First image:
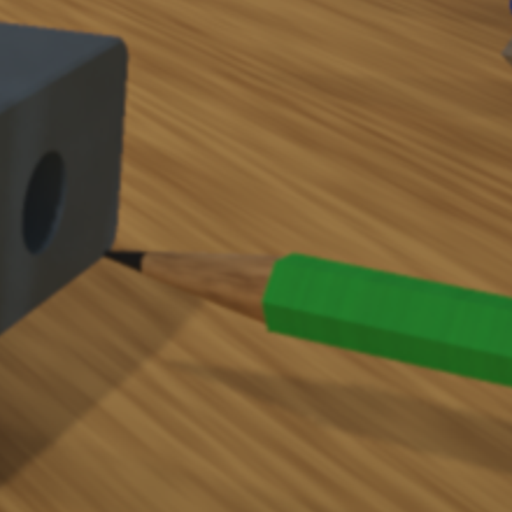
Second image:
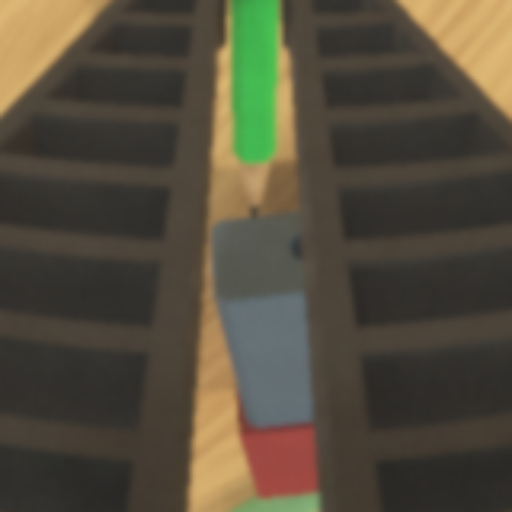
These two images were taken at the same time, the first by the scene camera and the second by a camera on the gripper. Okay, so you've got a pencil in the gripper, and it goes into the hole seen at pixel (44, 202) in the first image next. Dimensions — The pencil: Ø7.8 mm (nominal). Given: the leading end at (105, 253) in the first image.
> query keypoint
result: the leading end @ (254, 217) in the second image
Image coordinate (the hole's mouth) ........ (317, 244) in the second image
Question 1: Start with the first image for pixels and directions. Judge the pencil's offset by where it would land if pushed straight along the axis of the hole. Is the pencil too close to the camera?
No.

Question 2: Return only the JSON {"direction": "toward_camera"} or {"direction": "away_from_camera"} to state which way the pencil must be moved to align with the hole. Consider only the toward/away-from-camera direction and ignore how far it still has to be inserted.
{"direction": "toward_camera"}

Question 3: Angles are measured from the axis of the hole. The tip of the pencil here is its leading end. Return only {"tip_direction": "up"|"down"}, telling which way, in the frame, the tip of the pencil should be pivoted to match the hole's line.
{"tip_direction": "down"}

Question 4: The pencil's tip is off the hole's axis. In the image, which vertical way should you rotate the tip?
Down

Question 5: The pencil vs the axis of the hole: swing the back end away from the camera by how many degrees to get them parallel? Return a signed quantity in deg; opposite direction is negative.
+6

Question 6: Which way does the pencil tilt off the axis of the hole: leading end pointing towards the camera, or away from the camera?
away

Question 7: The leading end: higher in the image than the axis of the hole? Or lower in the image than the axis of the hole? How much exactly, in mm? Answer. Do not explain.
3.7 mm lower

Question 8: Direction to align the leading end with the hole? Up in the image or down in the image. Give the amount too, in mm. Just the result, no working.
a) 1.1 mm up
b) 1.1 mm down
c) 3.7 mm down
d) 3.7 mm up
d
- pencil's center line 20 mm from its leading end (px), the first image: (306, 297)
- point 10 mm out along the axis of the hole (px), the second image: (312, 209)
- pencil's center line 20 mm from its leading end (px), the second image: (254, 142)
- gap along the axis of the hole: 2.0 mm
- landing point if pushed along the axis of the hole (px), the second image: (255, 223)
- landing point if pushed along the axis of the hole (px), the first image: (85, 250)

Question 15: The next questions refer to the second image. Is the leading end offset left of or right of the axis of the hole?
left

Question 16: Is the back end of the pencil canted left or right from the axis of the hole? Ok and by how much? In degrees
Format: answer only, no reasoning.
7 degrees right

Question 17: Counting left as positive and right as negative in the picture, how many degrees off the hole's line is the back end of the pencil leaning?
-7°
